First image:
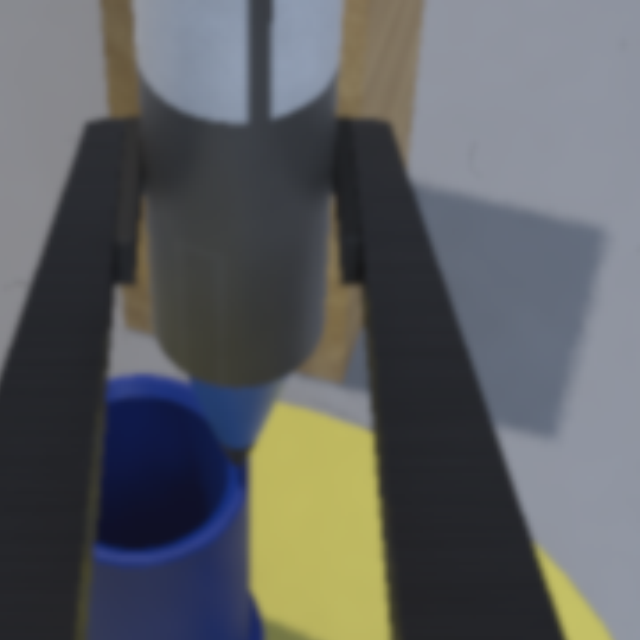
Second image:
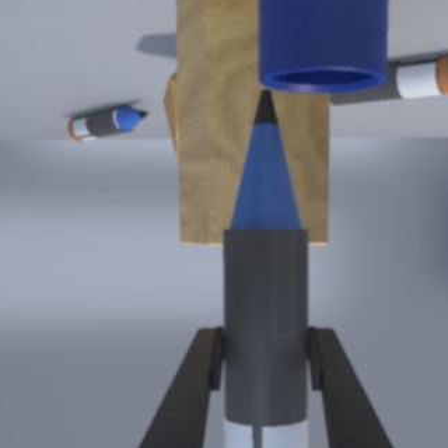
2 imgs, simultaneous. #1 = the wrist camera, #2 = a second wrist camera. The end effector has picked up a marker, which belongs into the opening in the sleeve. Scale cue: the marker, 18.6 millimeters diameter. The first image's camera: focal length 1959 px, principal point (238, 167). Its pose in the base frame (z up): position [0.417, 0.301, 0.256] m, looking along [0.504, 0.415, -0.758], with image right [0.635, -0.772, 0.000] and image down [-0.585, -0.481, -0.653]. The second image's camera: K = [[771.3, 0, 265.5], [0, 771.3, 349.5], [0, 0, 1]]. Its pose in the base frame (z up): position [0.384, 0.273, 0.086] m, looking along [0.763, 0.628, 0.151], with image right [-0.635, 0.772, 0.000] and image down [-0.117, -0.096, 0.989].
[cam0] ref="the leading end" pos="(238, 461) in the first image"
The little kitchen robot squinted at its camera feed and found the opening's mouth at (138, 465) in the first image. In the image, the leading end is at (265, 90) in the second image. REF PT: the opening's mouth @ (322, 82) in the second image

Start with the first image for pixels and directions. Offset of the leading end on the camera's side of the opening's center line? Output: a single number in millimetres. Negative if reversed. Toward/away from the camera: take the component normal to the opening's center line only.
1.1

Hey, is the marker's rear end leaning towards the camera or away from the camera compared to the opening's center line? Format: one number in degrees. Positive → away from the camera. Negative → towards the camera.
0
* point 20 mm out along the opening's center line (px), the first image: (132, 368)
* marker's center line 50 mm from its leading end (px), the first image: (238, 189)
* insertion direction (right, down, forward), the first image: [0.00, 0.65, 0.76]
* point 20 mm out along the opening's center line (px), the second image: (321, 179)
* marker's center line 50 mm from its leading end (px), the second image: (265, 326)
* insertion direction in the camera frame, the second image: [0.00, -0.99, -0.15]
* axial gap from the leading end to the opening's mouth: 1.7 mm
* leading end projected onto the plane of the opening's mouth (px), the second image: (265, 81)
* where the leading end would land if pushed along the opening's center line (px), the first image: (238, 468)
